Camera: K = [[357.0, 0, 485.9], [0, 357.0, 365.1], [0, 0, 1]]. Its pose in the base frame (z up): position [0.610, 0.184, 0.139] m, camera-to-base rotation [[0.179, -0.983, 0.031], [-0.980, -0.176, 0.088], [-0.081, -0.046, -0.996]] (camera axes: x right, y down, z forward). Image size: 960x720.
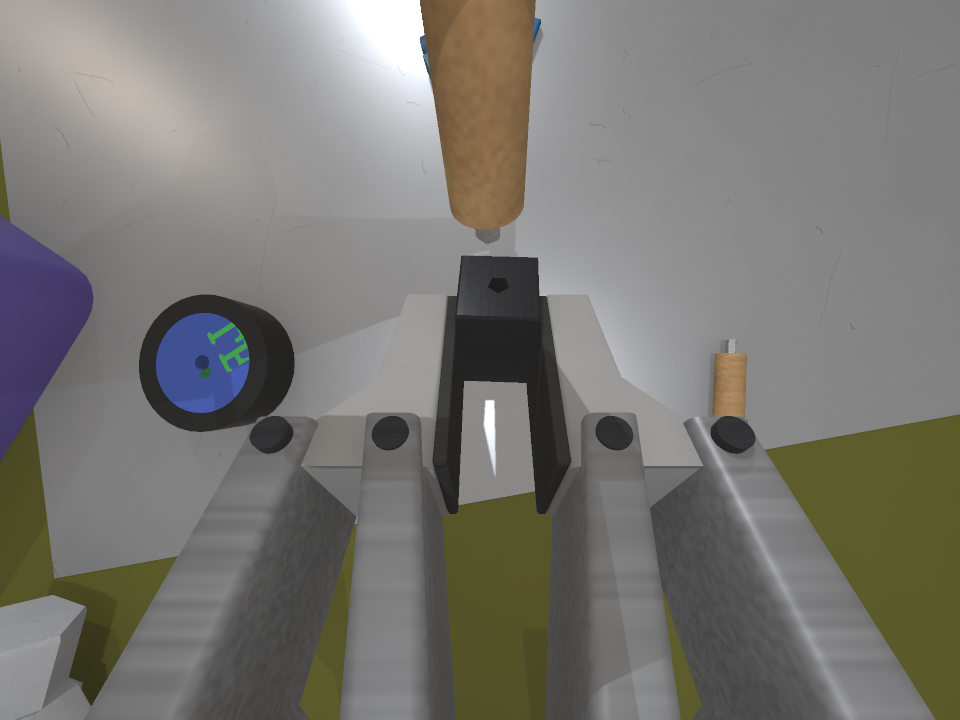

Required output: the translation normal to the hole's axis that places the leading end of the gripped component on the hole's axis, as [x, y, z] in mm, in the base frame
[2.0, -1.3, -1.0]
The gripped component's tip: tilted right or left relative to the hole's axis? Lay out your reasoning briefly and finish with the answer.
Tip at (488, 236)
20 mm back along its center line: (480, 57)
If it were straight, that would be at (488, 57)
The difference has a component of 7.7 px left
At about 11.21 px/mm, that's 7.7 / 11.21 = 0.7 mm
Its tail end leans asin(0.7 / 20) = 2° that way, so its tip points right
Final answer: Right
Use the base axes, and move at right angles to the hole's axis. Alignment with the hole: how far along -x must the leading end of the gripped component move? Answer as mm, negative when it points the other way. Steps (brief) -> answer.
Move right ≈ 1.7 mm, along [0.16, -0.98, -0.07]
Move farther from the camera ≈ 2.0 mm, along [0.88, 0.17, -0.44]
x: 1.7 × 0.16 + 2.0 × 0.88 = 2.0 mm
Final answer: -2.0
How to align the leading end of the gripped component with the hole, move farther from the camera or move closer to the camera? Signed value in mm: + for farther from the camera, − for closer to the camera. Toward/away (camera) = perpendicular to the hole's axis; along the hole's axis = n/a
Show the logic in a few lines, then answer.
Tip at (488, 236), hole at (498, 284)
Gap along the axis ≈ 11.9 mm
Pushed straight in, it lands at (488, 293)
Its miss has a component of 9.2 px closer to the camera
Scale that way ≈ 4.57 px/mm
Offset = 9.2 / 4.57 = 2.0 mm
Final answer: 2.0
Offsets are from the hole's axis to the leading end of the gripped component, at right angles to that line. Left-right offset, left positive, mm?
1.7 mm
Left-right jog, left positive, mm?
-1.7 mm
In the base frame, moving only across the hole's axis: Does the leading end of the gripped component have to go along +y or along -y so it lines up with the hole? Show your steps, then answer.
Move right ≈ 1.7 mm, along [0.16, -0.98, -0.07]
Move farther from the camera ≈ 2.0 mm, along [0.88, 0.17, -0.44]
y: 1.7 × -0.98 + 2.0 × 0.17 = -1.3 mm
Final answer: -y
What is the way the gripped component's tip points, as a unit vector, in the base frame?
[-0.44, -0.05, -0.89]
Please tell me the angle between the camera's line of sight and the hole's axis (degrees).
42°
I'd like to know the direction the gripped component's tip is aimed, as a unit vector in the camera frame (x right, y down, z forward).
[0.04, 0.49, 0.87]
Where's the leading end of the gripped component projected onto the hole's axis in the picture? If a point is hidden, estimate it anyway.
(500, 227)
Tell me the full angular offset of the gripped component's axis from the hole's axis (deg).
2°
